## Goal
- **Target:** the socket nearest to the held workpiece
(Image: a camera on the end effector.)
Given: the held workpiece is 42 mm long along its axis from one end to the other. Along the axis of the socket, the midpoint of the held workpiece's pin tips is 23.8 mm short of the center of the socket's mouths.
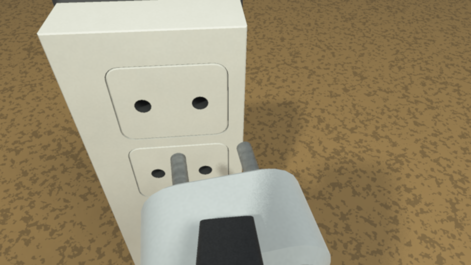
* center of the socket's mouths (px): [171, 104]
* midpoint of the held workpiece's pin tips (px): [211, 151]
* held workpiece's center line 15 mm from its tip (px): [219, 191]
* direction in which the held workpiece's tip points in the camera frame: [-0.20, -0.65, 0.73]
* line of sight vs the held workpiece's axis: 44.1°
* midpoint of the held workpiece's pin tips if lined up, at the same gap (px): [169, 156]
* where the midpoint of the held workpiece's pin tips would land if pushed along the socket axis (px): [207, 100]
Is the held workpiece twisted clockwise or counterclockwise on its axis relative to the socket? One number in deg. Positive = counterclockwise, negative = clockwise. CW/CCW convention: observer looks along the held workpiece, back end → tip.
2.7
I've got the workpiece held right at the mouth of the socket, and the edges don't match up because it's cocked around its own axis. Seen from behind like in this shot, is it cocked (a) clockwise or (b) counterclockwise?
b
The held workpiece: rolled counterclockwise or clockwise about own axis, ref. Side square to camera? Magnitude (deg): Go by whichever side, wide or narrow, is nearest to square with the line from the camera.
3.4° clockwise
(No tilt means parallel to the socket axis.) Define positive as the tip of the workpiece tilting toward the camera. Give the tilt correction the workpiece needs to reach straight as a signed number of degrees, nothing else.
3.1
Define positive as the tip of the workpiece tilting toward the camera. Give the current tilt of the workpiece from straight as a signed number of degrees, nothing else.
-3.1
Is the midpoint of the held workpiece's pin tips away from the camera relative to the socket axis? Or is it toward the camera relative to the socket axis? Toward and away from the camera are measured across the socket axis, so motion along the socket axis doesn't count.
toward
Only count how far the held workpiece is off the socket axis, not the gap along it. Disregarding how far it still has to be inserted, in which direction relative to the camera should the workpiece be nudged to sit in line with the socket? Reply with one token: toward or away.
away
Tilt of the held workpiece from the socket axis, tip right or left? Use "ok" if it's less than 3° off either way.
left
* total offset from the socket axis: 12 mm
